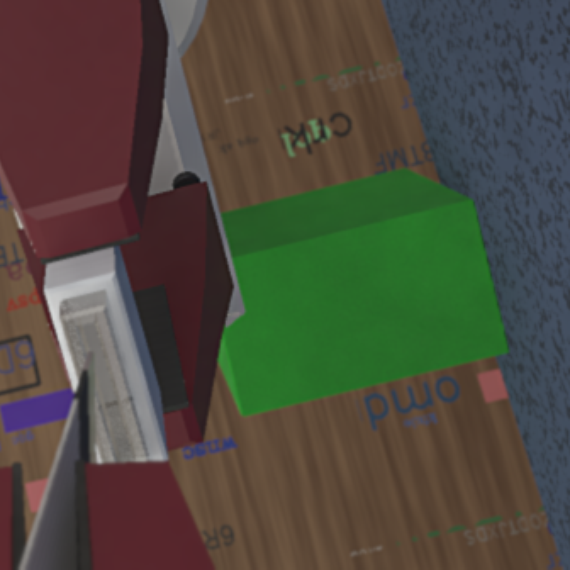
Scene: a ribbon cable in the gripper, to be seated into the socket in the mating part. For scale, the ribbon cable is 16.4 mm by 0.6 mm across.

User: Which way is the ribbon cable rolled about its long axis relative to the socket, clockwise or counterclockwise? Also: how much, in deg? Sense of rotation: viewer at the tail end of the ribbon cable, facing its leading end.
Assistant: clockwise, 14°
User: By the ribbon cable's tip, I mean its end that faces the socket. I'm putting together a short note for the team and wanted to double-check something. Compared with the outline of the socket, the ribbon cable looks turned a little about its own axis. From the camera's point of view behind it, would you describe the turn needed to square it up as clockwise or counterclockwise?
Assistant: Counterclockwise
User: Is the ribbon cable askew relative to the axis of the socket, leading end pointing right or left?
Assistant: right
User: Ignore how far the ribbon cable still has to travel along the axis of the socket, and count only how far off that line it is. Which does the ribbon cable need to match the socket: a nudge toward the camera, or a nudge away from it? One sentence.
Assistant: It needs a nudge away from the camera.
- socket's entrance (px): (107, 398)
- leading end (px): (92, 431)
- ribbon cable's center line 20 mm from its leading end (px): (60, 549)
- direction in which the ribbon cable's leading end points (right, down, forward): [0.16, -0.19, 0.97]
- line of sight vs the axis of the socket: 26°
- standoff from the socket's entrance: 17.5 mm
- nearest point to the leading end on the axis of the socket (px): (109, 481)
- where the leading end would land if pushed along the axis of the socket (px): (92, 354)
